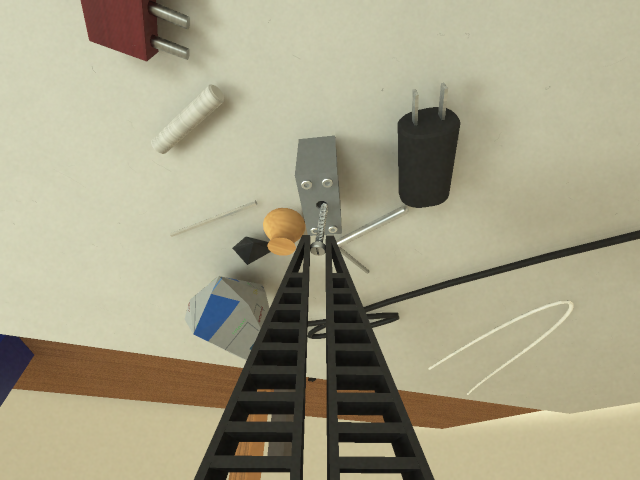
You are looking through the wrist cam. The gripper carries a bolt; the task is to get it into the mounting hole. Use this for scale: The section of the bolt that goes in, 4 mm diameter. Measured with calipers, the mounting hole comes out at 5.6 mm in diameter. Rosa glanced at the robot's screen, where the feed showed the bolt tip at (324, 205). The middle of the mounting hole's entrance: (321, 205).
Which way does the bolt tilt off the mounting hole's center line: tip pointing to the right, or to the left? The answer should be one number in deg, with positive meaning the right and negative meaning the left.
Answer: 6
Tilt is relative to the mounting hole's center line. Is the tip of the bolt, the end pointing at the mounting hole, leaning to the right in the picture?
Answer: Yes
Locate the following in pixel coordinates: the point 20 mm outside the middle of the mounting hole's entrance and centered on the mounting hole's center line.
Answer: (321, 232)
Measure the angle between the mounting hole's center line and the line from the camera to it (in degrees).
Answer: 42
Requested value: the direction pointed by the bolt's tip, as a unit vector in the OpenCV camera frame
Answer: [0.11, -0.75, 0.65]
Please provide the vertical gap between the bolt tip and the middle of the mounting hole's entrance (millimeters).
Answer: 0.3
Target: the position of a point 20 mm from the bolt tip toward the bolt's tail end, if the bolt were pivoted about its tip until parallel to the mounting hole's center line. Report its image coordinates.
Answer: (324, 232)
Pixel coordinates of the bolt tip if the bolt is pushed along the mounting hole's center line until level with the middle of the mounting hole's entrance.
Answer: (324, 205)
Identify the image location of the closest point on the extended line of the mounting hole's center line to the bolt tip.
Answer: (321, 205)
